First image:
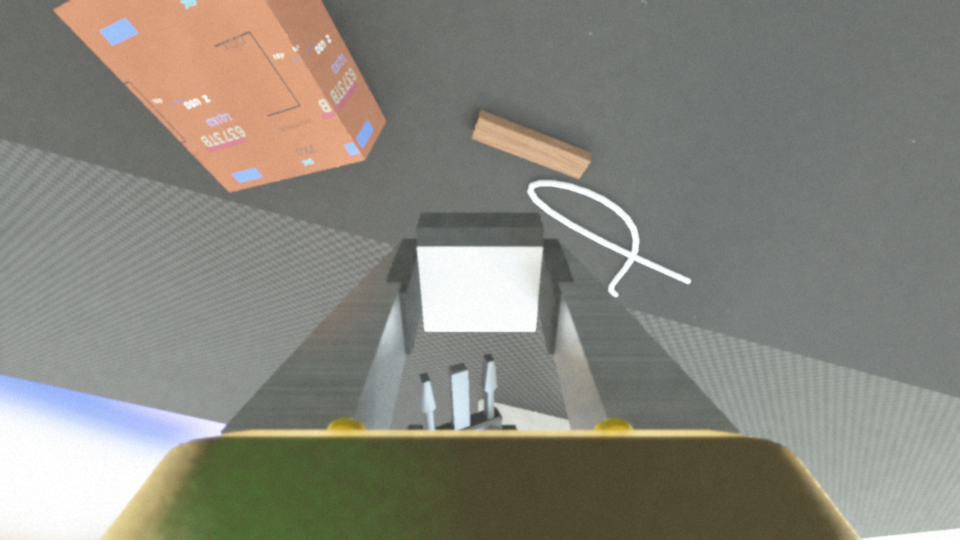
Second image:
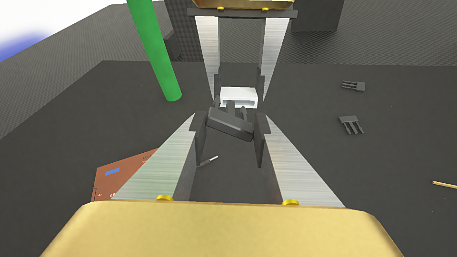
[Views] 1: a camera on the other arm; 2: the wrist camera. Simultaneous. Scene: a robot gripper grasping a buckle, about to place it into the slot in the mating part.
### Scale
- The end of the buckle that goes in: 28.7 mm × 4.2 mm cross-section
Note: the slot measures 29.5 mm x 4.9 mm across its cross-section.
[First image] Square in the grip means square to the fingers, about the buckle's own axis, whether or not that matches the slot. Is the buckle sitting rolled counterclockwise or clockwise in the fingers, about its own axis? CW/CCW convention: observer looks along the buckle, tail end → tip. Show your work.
Across its tip, its midline runs from x=420, y=379 to x=492, y=356
Square in the fingers, that would run from x=419, y=367 to x=496, y=367
So it's rolled about 23° clockwise
So: clockwise
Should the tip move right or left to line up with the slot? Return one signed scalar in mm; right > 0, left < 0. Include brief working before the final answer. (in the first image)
Tip at x=457, y=367, slot at x=479, y=321
Gap along the axis ≈ 15.2 mm
Pushed straight in, it lands at x=456, y=332
Its miss has a component of 23.9 px left
Scale that way ≈ 3.1 px/mm
Offset = 23.9 / 3.1 = 7.7 mm
So: 7.7
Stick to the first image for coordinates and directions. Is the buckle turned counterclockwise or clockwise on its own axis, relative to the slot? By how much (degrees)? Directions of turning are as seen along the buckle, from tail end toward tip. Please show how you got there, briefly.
Across its tip, its midline runs from x=420, y=379 to x=492, y=356
Matched to the slot, that would run from x=419, y=367 to x=496, y=367
So it's rolled about 23° clockwise
So: clockwise, 23°
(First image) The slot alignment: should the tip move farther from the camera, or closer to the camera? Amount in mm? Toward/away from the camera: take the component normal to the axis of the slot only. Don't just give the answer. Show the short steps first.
The first image: tip at x=457, y=367, slot at x=479, y=321
The second image: tip at x=230, y=103, slot at x=238, y=102
Let g be the gap along the axis, d the offset away from the first image's camera, and s the offset to the right in the first image
s ≈ -7.7 mm
In the first image it looks 15.4 mm out along the axis: 0.78 g - 0.63 d - 0.02 s = 15.4
In the second image it looks -0.3 mm out along the axis: 0.37 g + 0.92 d + 0.13 s = -0.3
Solving: g = 15.2 mm, d = -5.4 mm
So: farther, 5.4 mm
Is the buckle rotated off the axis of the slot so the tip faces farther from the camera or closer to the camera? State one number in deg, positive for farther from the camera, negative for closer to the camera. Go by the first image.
0
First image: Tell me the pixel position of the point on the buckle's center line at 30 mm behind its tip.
x=460, y=425
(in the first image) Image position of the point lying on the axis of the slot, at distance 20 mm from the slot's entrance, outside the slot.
x=479, y=365
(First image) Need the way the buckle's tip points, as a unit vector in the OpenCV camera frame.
[-0.01, -0.85, -0.53]
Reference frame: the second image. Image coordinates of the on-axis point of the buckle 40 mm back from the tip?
x=230, y=125
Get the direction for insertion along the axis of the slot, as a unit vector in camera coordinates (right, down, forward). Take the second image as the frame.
[0.02, -0.49, 0.87]
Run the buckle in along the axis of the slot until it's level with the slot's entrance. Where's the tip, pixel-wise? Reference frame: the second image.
x=230, y=96
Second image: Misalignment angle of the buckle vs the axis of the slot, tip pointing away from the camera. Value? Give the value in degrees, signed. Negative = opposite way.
0
